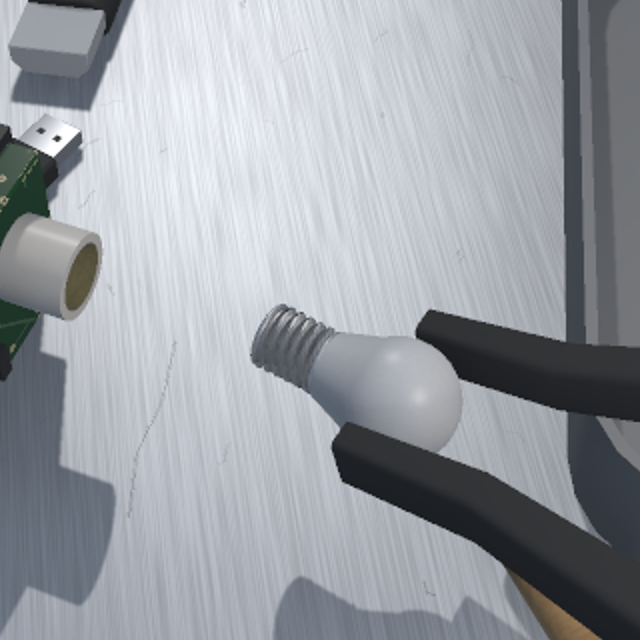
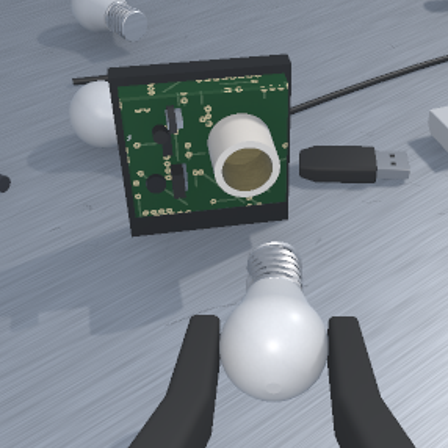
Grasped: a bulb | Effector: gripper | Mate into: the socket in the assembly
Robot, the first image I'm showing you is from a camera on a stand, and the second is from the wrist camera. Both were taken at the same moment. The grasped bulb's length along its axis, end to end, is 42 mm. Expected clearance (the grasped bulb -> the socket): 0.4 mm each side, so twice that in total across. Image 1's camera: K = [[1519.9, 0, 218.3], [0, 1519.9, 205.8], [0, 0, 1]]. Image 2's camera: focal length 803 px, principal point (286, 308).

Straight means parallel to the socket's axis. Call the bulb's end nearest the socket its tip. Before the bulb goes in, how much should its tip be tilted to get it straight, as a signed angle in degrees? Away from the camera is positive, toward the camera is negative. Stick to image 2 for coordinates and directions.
-3°
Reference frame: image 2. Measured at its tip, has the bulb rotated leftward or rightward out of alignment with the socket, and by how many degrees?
Rightward, 11°
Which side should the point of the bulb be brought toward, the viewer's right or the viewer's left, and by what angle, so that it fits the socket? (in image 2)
The viewer's left, 11°
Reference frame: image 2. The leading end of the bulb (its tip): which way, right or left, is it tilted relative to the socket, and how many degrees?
Right, 11°
